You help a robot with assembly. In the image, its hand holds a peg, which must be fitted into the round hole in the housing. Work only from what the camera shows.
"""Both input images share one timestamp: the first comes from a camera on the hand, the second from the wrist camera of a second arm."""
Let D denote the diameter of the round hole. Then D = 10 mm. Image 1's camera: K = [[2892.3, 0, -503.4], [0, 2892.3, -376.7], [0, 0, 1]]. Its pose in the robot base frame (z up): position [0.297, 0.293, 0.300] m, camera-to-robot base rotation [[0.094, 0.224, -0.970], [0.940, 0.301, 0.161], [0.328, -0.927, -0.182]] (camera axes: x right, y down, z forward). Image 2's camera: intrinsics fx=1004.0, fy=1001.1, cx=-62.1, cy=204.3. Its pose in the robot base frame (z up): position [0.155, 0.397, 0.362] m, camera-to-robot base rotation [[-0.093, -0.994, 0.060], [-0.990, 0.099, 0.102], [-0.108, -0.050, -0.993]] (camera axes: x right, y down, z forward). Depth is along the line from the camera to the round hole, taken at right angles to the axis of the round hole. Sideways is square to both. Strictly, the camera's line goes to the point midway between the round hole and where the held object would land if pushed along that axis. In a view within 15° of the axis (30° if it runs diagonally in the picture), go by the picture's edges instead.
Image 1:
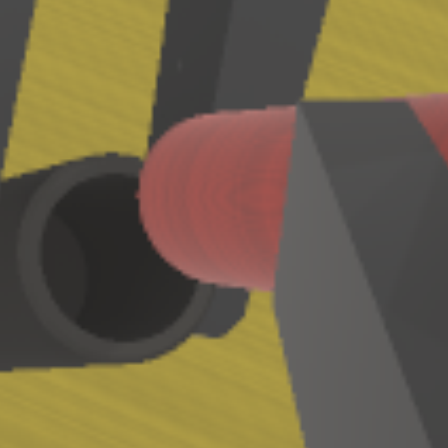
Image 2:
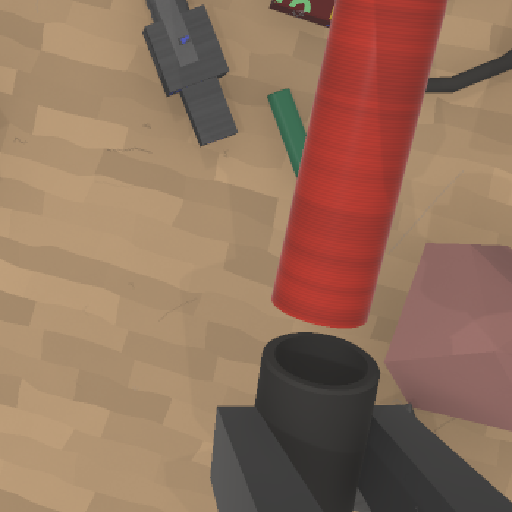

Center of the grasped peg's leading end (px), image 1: [222, 198]
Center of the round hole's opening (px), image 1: [120, 257]
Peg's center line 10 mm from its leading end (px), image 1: [267, 199]
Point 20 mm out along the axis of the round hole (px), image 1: [242, 237]
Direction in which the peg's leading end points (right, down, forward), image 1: [0.00, 0.19, 0.98]
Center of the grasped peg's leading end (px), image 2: [318, 307]
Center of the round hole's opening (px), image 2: [320, 359]
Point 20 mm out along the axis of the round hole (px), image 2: [348, 197]
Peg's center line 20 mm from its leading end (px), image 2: [361, 124]
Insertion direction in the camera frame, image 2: [0.01, 0.91, 0.41]
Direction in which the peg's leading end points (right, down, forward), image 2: [-0.09, 0.94, 0.32]
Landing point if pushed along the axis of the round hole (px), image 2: [307, 377]
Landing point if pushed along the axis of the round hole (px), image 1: [170, 209]

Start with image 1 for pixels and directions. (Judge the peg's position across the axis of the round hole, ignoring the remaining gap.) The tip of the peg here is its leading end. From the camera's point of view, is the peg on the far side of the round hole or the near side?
The far side

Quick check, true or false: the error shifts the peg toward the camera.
False

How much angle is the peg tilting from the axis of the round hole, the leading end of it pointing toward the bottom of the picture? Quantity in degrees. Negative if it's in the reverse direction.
-3.2

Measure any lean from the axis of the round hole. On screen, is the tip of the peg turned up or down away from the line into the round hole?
up

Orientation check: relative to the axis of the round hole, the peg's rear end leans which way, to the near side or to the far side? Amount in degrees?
7.8 degrees to the near side

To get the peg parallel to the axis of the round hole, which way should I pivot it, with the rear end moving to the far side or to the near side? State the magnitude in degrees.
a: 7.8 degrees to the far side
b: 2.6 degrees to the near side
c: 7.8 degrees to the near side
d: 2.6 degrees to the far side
a
